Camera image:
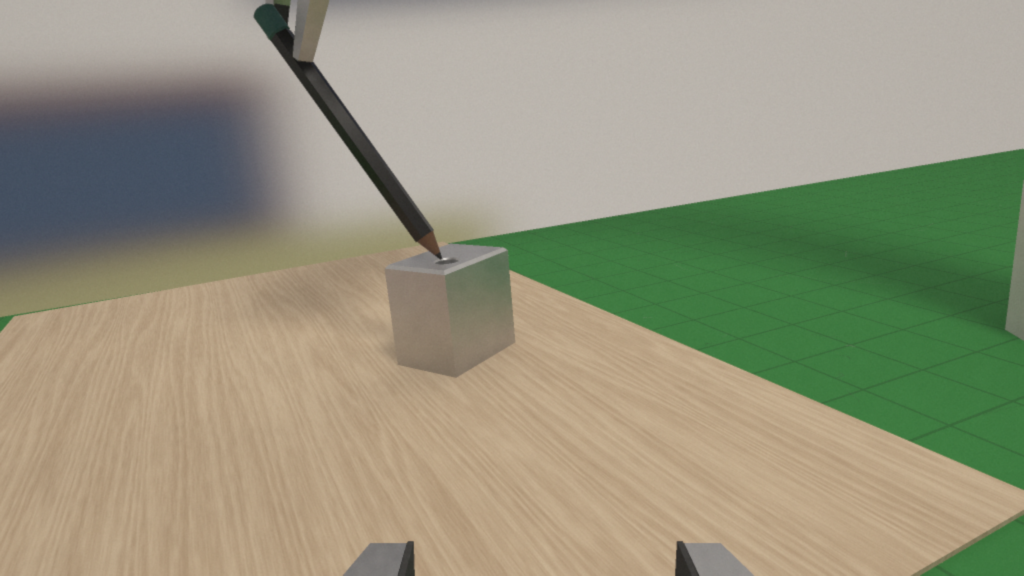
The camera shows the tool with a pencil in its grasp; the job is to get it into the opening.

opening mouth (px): [446, 260]
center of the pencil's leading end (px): [441, 259]
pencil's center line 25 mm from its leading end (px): [410, 215]
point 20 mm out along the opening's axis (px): [442, 218]
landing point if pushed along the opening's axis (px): [441, 260]
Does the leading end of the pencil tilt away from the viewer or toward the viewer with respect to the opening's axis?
toward
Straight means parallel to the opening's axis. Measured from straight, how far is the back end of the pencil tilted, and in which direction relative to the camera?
14°, away from the camera
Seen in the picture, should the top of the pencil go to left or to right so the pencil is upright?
right
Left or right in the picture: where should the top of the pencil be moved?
Right
